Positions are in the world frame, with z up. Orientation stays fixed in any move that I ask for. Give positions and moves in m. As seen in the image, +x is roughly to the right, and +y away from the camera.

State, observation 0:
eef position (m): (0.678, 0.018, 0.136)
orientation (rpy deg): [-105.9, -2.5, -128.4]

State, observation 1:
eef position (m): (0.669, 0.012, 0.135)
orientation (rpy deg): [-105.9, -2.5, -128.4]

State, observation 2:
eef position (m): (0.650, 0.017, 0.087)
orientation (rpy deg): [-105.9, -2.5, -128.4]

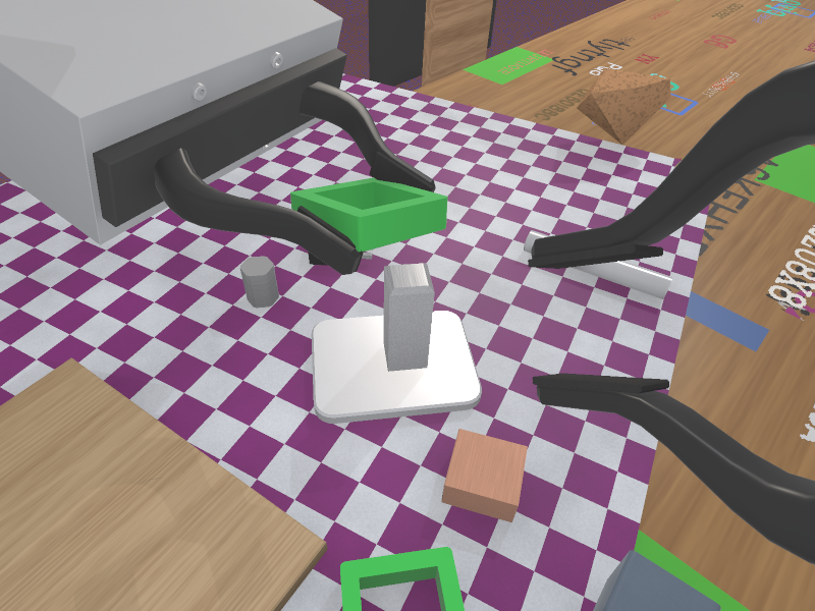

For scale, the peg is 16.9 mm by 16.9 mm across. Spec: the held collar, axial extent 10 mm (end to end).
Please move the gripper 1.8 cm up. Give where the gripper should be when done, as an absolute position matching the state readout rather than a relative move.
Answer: (0.650, 0.017, 0.105)

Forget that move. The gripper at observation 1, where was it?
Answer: (0.669, 0.012, 0.135)
